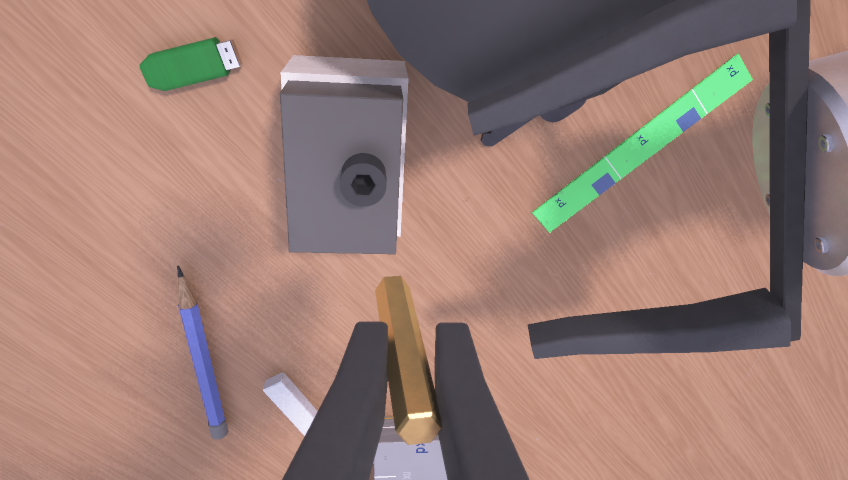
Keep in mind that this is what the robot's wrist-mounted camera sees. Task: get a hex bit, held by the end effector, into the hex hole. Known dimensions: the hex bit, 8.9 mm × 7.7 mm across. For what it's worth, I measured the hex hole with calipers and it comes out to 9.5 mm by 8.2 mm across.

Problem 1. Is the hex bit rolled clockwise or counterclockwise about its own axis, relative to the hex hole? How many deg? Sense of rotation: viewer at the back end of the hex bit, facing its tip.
counterclockwise, 3 degrees
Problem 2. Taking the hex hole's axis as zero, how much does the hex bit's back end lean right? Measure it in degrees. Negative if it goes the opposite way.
5
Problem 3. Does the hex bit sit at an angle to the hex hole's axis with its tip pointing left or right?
left
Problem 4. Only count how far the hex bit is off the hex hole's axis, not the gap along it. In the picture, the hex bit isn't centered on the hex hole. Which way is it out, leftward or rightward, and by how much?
Rightward, 9 mm
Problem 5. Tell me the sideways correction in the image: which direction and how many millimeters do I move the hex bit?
Left, 9 mm
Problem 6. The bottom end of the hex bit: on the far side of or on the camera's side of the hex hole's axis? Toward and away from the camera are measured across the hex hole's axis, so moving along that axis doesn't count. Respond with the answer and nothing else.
camera's side
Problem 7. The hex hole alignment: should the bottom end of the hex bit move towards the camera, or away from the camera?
away
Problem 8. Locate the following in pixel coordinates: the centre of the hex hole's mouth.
(363, 185)
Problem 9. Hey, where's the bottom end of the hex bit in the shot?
(392, 287)
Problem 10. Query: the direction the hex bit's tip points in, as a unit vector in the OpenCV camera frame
[-0.16, -0.47, 0.87]
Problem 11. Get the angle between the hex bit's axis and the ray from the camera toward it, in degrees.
34 degrees
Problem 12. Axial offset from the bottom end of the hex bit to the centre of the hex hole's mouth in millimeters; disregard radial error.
79 mm
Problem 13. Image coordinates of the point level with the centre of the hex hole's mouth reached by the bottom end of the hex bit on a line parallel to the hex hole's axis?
(387, 173)
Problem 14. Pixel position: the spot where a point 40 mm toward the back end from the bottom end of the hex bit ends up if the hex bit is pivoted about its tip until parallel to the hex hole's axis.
(397, 402)
